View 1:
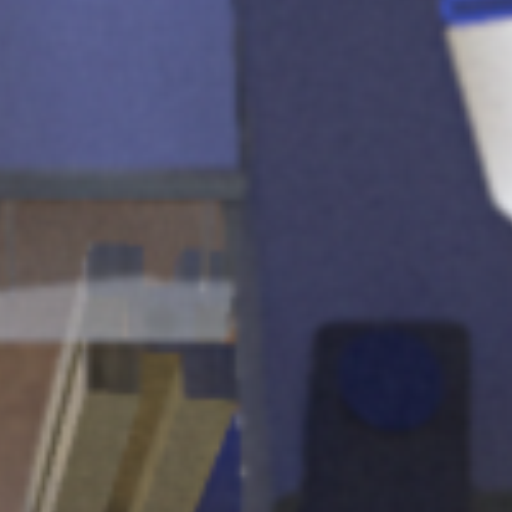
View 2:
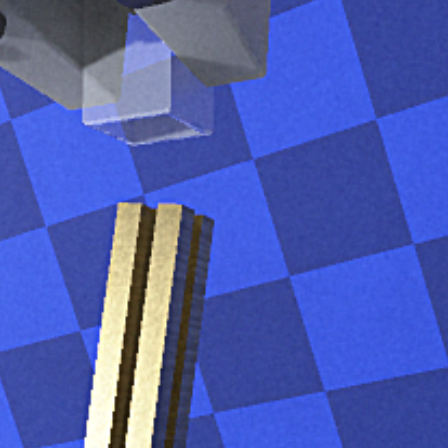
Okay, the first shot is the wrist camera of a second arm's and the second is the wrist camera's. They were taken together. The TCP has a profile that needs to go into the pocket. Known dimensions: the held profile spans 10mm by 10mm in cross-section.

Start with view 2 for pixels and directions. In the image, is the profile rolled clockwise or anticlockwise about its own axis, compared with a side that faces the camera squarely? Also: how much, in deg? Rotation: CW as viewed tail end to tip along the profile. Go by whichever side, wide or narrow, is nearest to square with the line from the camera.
anticlockwise, 30°
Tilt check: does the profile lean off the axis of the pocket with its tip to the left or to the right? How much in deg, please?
right, 8°
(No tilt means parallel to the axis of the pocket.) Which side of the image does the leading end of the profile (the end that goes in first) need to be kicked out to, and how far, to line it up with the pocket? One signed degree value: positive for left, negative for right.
8°
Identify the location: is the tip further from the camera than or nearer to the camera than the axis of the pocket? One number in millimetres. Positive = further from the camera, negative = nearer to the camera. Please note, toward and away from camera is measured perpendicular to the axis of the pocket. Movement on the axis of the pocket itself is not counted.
-2.7
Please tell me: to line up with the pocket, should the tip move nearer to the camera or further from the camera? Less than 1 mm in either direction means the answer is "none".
further
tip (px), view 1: (161, 319)
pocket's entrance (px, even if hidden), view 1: (108, 227)
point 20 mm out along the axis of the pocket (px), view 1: (108, 340)
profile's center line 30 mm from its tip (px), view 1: (109, 484)
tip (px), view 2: (167, 211)
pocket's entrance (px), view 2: (149, 130)
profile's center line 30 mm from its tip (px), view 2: (138, 425)
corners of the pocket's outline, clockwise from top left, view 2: (94, 126), (166, 114), (202, 134), (134, 143)
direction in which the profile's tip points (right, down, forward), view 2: [0.13, -0.99, 0.10]
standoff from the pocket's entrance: 12.5 mm
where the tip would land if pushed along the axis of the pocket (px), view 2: (167, 124)
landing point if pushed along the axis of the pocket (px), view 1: (165, 247)
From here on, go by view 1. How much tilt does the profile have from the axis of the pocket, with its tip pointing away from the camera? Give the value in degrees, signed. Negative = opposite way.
4
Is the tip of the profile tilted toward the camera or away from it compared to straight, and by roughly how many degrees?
Away from the camera, 4°
